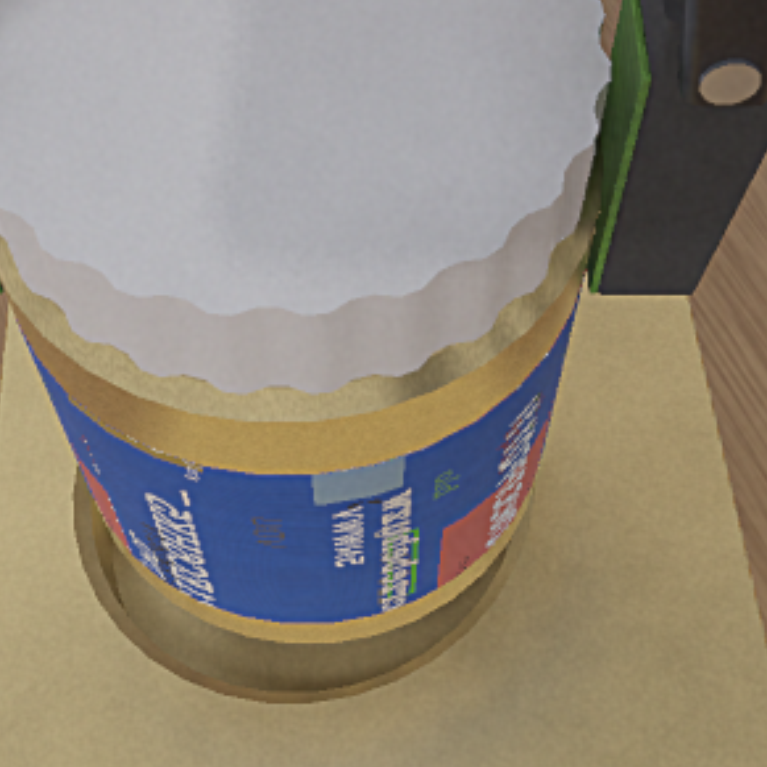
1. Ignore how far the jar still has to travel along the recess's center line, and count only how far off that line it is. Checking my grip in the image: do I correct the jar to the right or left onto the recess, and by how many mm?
Left, 3 mm
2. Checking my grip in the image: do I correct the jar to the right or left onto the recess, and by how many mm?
Left, 3 mm
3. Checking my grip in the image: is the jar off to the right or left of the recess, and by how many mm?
Right, 3 mm
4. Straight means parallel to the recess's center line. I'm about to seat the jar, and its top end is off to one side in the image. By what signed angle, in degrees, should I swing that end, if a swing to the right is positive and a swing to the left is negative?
-3°
